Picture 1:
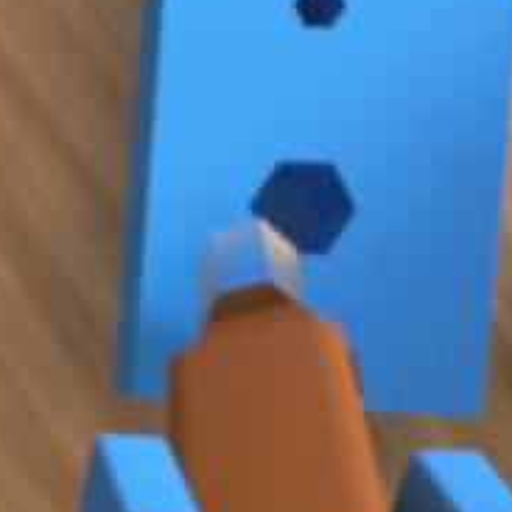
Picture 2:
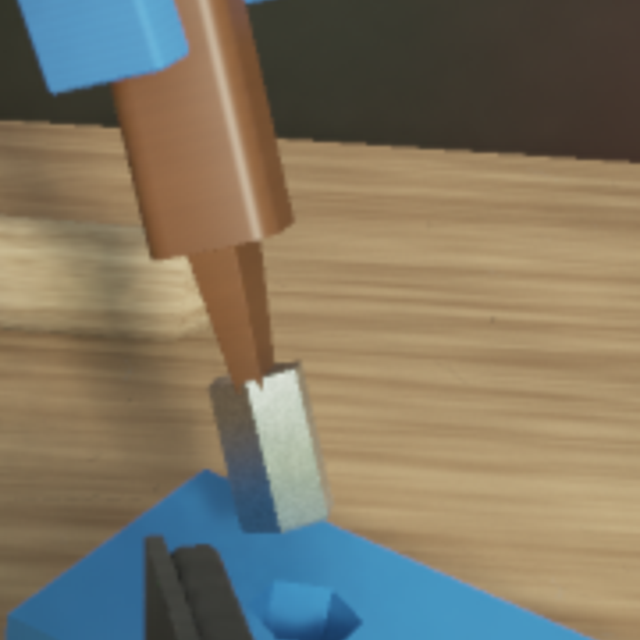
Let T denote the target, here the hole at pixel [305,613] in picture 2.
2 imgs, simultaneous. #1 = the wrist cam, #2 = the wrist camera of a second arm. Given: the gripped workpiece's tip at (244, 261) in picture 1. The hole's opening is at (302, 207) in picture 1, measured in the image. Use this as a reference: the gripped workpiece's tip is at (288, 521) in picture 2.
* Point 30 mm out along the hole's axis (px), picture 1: (370, 183)
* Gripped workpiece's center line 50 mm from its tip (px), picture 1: (269, 440)
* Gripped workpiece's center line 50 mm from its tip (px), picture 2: (206, 163)
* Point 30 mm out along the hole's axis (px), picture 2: (344, 419)
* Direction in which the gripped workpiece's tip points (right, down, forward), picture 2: [0.24, 0.97, 0.09]
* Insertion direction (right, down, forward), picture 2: [-0.07, 0.88, 0.48]
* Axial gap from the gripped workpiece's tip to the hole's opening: 6 mm
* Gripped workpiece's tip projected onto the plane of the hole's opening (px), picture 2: (281, 559)
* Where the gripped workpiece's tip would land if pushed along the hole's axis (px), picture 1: (234, 264)

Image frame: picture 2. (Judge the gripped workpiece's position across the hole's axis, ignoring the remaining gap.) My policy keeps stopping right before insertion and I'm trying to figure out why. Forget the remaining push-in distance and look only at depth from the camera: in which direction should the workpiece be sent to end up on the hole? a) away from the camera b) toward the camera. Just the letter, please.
b

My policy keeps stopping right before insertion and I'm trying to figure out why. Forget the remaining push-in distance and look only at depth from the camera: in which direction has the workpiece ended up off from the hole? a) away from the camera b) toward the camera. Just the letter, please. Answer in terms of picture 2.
a

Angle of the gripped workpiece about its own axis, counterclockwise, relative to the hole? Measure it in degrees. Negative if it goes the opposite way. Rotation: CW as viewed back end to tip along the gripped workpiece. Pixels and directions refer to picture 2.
21.7

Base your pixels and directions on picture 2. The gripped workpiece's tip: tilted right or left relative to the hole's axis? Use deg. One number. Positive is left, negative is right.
-23.2

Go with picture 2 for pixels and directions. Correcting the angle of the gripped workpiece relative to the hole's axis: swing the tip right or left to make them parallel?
Left

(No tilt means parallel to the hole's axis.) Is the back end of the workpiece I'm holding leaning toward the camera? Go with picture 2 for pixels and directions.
No.

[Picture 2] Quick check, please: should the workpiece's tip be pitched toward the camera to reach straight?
No

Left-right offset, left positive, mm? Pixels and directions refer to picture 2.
5 mm

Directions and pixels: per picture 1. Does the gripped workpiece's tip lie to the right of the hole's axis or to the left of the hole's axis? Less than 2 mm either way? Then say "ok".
Left

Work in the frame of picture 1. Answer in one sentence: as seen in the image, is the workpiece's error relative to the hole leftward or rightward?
Its error is leftward.

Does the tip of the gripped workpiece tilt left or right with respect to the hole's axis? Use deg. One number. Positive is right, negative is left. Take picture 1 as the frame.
8.2

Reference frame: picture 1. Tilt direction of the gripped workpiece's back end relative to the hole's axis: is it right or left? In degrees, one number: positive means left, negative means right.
8.2

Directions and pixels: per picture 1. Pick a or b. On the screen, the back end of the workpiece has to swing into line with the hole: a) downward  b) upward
b

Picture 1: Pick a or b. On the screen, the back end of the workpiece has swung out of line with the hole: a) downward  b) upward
a
